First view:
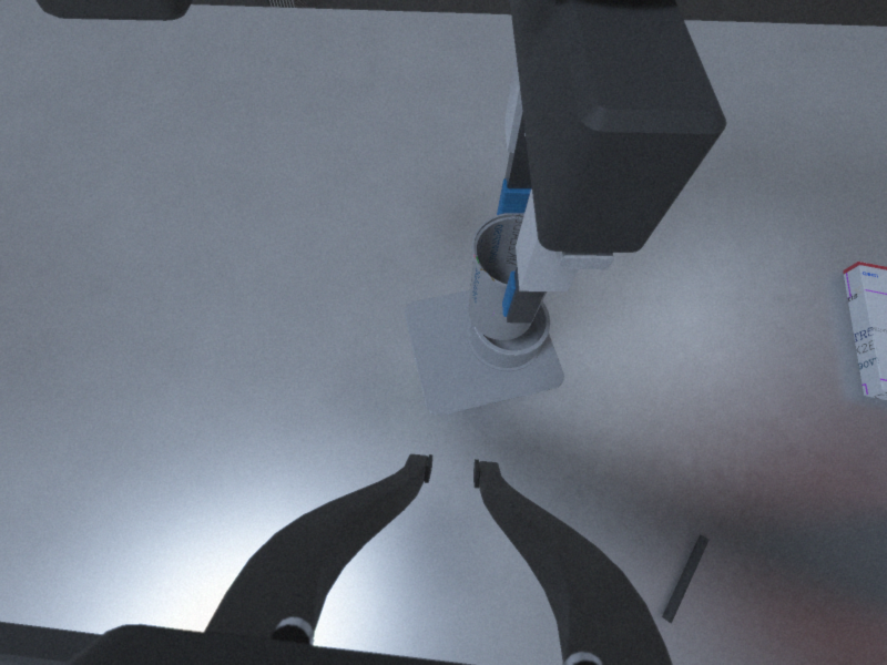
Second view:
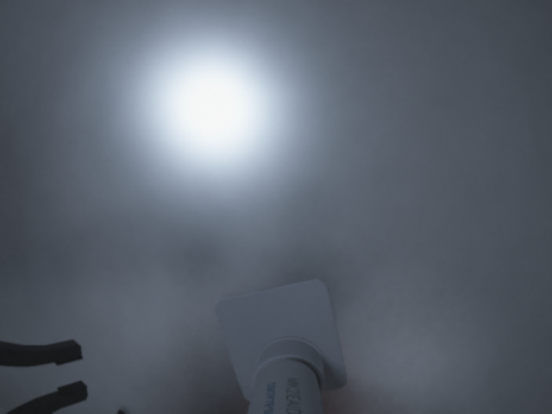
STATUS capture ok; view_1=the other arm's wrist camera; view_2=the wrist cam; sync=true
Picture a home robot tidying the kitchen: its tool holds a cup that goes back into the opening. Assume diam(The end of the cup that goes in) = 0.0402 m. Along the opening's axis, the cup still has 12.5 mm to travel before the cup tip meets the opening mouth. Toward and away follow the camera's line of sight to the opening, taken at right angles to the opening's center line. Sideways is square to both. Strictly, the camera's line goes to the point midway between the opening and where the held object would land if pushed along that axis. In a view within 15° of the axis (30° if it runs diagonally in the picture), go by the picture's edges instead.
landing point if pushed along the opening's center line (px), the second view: [287, 375]
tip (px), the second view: [286, 385]
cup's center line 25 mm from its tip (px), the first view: [507, 289]
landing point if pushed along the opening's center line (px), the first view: [498, 319]
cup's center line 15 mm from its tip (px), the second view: [286, 398]
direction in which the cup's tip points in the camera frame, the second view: [0.03, -0.01, 1.00]
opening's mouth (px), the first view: [511, 318]
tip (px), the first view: [500, 310]
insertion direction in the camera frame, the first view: [-0.03, 0.39, 0.92]
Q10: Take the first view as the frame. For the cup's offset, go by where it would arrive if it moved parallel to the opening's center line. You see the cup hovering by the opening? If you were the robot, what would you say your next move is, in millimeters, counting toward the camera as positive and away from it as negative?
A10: -4.0 mm
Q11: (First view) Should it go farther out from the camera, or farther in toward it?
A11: Farther out from the camera, 4.0 mm.
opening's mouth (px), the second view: [288, 386]
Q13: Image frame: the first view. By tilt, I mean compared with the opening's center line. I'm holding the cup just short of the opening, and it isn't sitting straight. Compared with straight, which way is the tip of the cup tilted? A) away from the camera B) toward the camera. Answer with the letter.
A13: B
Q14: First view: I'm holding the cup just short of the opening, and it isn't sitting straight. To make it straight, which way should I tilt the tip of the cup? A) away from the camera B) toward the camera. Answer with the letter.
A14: A
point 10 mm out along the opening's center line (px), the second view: [287, 394]
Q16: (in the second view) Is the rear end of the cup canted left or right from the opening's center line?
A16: right
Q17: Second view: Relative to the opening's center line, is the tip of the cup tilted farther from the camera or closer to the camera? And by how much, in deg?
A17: 0°
